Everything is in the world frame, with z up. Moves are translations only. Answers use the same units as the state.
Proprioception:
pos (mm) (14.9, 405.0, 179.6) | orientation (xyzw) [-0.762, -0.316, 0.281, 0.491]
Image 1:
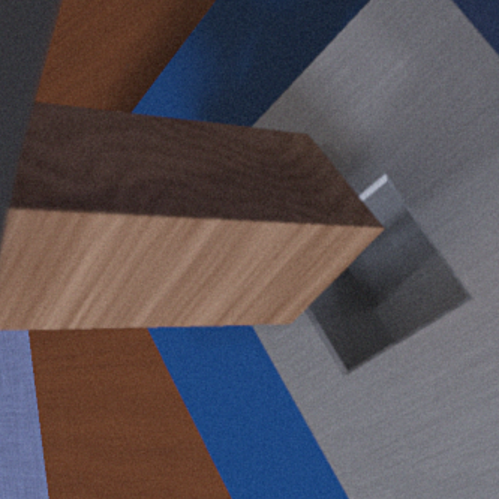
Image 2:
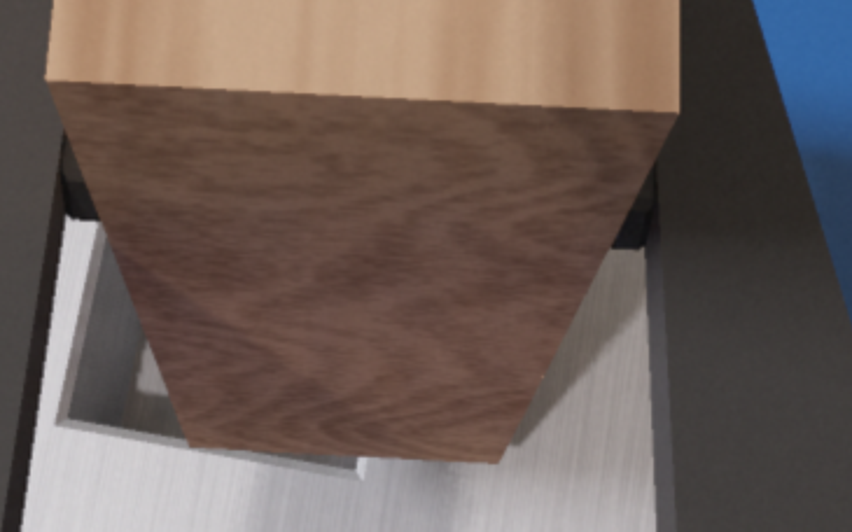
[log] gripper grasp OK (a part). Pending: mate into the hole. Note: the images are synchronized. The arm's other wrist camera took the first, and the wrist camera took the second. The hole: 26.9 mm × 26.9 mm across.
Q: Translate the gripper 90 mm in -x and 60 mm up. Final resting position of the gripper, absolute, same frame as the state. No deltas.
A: (-75.1, 405.0, 239.6)
